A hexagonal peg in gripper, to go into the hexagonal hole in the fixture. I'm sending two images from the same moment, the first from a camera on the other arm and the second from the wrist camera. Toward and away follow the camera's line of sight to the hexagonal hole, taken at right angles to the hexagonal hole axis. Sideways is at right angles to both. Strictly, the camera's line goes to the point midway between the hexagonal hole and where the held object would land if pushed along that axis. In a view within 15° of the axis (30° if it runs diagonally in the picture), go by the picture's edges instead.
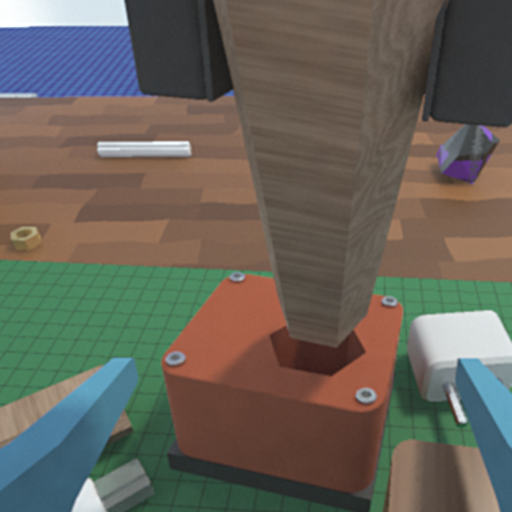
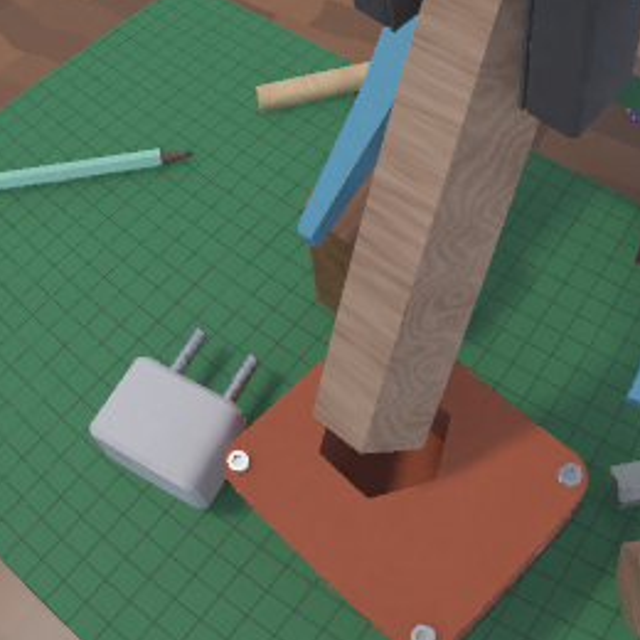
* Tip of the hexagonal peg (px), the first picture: (322, 305)
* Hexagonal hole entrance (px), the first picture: (316, 343)
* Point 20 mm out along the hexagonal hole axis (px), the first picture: (318, 292)
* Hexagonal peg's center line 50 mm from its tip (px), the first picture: (322, 221)
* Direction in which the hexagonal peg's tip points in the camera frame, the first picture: [-0.01, 0.32, 0.95]
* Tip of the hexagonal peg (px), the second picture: (373, 411)
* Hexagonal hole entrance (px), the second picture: (384, 434)
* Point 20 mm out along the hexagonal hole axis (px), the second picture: (375, 409)
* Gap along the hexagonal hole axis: 15.5 mm
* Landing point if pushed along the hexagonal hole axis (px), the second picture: (381, 431)
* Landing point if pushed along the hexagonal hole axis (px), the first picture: (320, 344)

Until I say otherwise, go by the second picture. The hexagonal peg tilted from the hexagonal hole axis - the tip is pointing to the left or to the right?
Left

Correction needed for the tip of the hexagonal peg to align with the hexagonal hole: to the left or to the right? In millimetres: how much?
Right, 0.6 mm

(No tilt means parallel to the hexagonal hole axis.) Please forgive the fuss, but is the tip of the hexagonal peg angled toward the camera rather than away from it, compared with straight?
Yes

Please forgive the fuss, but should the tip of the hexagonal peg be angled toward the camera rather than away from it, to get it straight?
No

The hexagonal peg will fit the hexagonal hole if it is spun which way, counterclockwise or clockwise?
clockwise

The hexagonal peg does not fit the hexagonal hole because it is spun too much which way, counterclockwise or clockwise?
counterclockwise

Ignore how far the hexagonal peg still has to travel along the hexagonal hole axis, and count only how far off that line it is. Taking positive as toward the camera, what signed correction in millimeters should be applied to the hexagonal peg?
+1.1 mm

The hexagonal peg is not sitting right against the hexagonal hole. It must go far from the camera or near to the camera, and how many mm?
Near to the camera, by 1.1 mm.
